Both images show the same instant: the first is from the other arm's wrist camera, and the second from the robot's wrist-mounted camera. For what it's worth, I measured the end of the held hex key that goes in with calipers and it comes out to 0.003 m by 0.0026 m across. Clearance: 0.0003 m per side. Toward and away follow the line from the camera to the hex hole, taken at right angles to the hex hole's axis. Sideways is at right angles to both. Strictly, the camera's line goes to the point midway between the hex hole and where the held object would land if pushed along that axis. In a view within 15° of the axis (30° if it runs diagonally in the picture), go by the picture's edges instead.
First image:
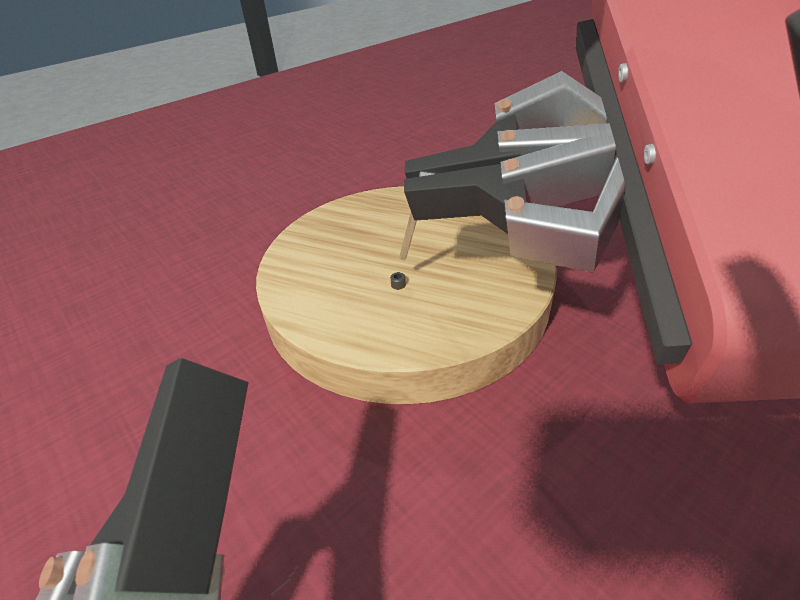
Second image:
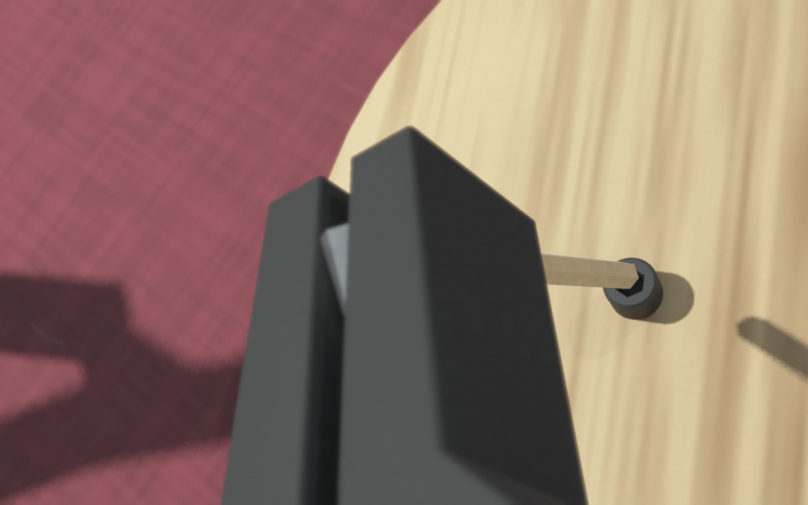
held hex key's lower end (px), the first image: (402, 257)
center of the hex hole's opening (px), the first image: (397, 276)
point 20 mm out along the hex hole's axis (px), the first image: (395, 236)
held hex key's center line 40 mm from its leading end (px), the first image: (421, 188)
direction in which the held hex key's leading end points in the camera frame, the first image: [-0.15, 0.51, 0.85]
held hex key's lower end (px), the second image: (626, 275)
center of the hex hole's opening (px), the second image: (629, 282)
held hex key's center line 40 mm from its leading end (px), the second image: (399, 257)
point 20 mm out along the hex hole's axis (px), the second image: (593, 217)
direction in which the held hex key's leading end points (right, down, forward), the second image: [0.60, 0.05, 0.80]
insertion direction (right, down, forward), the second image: [0.38, 0.34, 0.86]
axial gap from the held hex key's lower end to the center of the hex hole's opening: 9.0 mm
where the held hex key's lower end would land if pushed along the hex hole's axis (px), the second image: (639, 300)
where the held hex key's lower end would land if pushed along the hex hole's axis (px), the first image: (403, 275)
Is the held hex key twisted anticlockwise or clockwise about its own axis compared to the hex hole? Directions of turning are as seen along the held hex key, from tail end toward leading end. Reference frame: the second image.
anticlockwise
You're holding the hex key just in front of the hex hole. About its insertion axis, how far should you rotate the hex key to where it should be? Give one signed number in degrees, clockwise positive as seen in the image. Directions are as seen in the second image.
+22°
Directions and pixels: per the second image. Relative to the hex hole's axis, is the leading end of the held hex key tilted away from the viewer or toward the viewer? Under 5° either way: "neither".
away
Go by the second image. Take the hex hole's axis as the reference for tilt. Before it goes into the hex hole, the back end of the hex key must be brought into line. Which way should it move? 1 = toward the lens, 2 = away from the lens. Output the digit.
2
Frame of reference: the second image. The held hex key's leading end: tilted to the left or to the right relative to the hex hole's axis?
right
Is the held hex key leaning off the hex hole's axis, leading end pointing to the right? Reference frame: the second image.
yes
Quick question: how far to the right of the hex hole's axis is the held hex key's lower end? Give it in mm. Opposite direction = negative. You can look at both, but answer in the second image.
0.0
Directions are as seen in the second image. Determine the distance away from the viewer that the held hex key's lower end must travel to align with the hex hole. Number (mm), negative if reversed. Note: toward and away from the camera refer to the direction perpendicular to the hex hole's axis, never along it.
2.6
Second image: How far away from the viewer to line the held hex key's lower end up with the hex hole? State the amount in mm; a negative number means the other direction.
2.6
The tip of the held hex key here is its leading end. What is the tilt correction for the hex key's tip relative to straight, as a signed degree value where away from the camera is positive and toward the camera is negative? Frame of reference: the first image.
-18°
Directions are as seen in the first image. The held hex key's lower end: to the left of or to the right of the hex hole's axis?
right
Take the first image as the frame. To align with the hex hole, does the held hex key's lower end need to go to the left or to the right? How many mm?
left, 2.5 mm
